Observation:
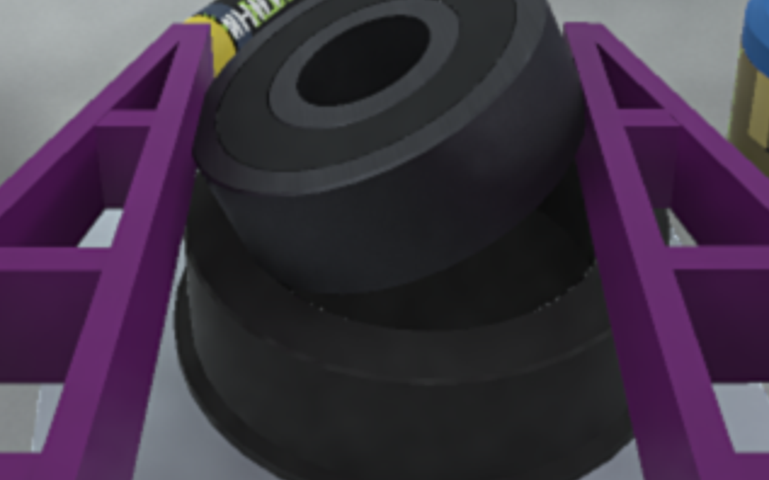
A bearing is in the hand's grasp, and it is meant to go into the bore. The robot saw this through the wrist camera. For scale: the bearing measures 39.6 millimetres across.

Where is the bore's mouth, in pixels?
[425, 197]
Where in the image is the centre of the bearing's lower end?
[410, 152]
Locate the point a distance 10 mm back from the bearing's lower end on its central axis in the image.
[373, 79]
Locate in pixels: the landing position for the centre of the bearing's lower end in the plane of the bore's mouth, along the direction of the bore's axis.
[409, 213]
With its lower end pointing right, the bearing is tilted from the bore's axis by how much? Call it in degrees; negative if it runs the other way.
23
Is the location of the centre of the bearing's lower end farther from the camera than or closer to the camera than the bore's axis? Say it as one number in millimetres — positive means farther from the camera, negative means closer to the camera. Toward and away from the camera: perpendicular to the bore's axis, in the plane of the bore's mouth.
-2.8
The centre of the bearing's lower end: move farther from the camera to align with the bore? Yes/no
Yes
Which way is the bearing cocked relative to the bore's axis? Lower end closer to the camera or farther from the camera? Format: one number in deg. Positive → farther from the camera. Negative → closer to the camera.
1
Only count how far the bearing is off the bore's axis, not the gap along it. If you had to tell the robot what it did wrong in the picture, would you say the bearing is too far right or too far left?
I'd say it's too far left.
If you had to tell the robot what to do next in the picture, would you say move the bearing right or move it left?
I'd say move it right.
